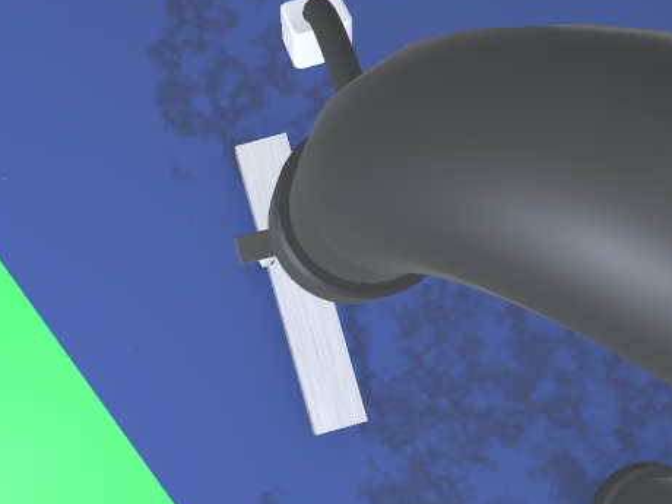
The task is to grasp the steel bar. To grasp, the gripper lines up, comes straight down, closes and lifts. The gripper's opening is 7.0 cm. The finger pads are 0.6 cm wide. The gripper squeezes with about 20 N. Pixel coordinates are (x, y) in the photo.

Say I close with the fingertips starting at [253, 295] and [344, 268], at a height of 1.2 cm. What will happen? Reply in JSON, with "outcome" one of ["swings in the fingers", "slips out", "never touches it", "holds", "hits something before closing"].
{"outcome": "holds"}
